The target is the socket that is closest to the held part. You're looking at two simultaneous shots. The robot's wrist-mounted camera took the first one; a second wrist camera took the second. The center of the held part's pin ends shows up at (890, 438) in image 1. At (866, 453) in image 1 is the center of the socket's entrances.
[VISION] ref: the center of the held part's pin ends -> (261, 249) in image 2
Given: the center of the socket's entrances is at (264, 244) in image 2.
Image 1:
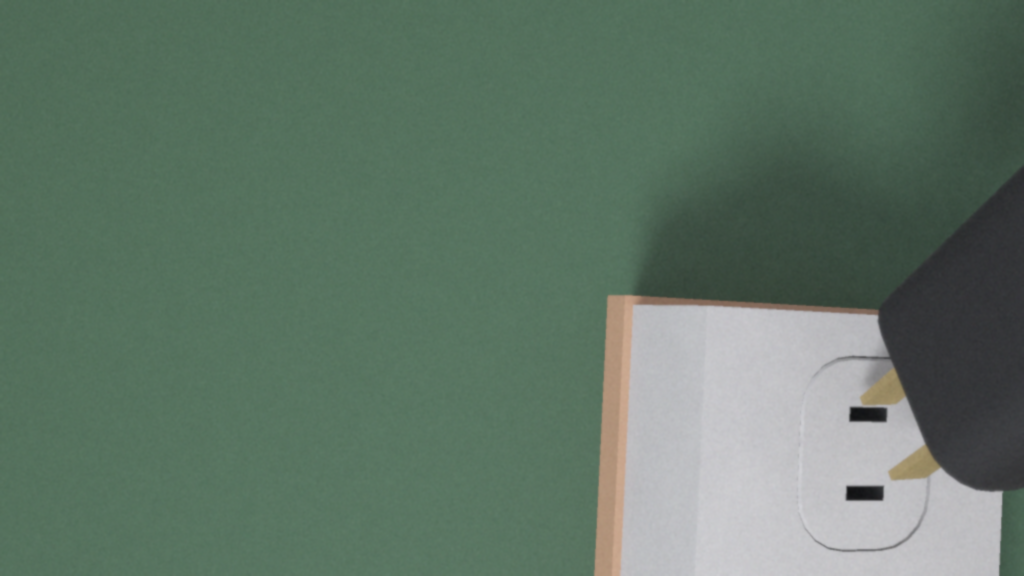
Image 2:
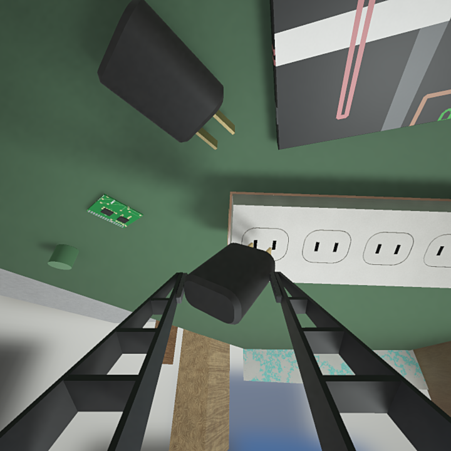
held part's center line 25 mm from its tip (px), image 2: (242, 267)
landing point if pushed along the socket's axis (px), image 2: (259, 244)
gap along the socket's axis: 5.7 mm

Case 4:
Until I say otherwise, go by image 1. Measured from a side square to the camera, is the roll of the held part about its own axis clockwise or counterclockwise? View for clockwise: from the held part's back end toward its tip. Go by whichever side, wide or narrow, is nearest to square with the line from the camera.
clockwise
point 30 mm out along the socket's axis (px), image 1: (1007, 485)

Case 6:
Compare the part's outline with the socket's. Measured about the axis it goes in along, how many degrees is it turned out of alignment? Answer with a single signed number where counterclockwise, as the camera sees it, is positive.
+3 degrees

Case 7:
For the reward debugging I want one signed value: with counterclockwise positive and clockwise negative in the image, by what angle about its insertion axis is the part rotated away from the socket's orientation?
3°

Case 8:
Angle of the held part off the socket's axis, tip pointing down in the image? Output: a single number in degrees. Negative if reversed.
32
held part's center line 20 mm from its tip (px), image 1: (969, 376)
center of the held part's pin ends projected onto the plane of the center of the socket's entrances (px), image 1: (867, 433)
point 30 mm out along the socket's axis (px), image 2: (273, 270)
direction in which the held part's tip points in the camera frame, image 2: [0.55, -0.32, 0.77]
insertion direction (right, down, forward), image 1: [-0.31, 0.00, 0.95]

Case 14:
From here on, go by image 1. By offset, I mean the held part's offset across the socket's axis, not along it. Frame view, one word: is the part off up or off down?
up

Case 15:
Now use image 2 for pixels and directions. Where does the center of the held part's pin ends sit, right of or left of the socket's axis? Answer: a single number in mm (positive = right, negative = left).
-3.0

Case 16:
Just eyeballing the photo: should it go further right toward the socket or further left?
It should go further right.
